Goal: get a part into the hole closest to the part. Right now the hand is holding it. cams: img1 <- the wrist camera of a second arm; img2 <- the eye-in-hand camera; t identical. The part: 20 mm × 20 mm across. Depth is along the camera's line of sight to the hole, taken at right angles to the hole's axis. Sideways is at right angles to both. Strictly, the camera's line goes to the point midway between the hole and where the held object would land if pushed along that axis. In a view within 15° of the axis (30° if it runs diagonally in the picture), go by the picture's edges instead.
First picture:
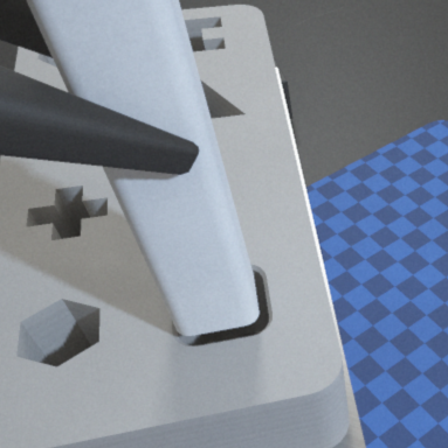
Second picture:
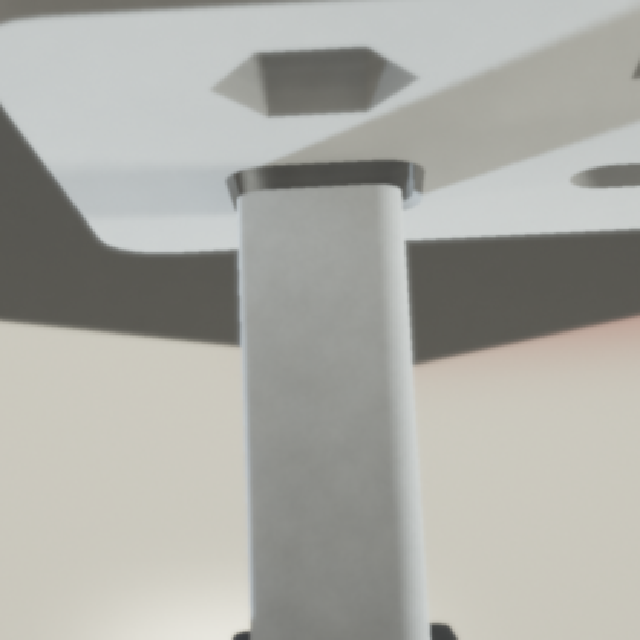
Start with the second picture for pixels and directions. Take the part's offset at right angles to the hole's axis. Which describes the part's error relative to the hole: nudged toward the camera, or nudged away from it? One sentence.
It's nudged toward the camera.
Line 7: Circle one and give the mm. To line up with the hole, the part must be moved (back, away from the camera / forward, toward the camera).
Back, away from the camera, 0.8 mm
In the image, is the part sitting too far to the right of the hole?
No
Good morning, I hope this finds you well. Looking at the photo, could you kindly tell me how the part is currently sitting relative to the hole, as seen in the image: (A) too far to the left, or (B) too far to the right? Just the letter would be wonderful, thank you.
A
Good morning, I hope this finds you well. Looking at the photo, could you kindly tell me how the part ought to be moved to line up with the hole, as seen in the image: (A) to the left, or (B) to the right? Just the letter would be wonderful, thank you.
B
